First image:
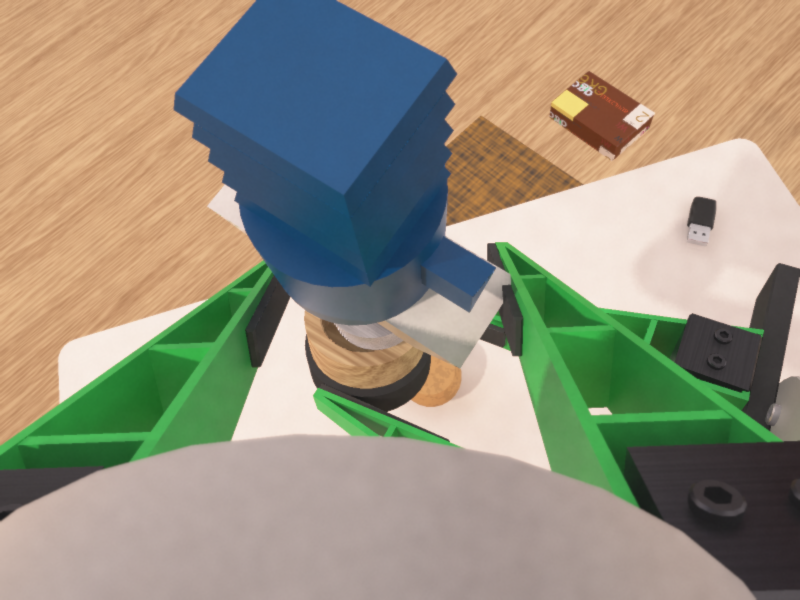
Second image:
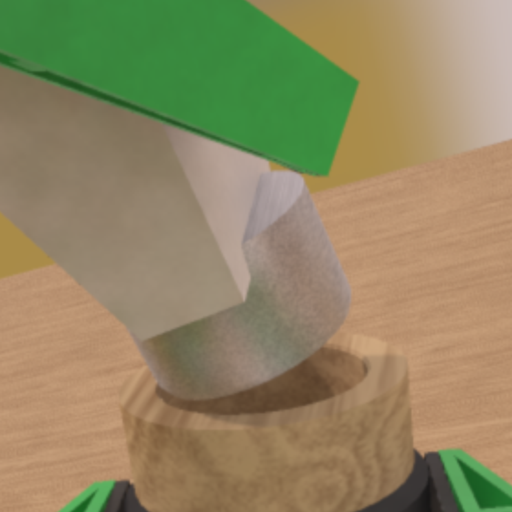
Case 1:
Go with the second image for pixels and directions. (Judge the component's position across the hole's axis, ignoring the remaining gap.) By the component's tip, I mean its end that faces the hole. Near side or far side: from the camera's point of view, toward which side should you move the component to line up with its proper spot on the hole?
Far side
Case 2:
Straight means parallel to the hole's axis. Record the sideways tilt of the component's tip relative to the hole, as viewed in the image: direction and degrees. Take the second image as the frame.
Right, 18.2°
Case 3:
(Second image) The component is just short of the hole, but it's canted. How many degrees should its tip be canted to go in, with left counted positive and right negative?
+18.2°
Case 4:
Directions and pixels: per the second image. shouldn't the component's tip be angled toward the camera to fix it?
yes
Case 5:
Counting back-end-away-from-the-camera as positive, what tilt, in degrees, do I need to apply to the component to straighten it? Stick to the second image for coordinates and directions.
6.4 degrees
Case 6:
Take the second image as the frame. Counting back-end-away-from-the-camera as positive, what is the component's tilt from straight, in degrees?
-6.4 degrees
